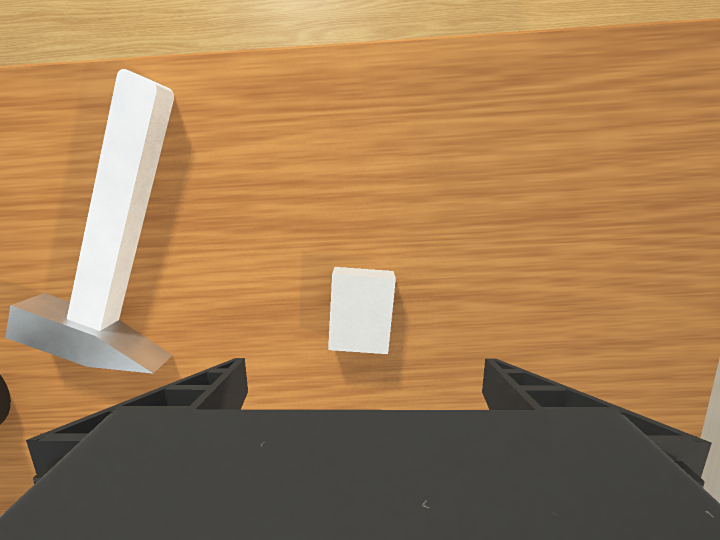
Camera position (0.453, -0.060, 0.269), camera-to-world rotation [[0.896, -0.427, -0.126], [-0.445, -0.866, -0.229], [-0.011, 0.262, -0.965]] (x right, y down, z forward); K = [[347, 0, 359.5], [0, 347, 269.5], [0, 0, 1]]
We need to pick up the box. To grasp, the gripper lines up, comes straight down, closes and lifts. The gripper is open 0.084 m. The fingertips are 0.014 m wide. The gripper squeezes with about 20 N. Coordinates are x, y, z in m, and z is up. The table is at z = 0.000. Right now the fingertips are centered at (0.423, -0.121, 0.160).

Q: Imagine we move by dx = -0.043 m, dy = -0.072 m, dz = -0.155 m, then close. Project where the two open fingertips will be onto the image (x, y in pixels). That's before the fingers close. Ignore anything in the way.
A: (307, 361) and (406, 361)

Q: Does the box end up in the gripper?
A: No

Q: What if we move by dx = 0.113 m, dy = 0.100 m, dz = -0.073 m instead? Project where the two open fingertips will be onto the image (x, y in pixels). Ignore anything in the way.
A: (398, 12) and (586, 10)

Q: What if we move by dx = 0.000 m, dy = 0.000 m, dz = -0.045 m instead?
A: (277, 323) and (452, 322)
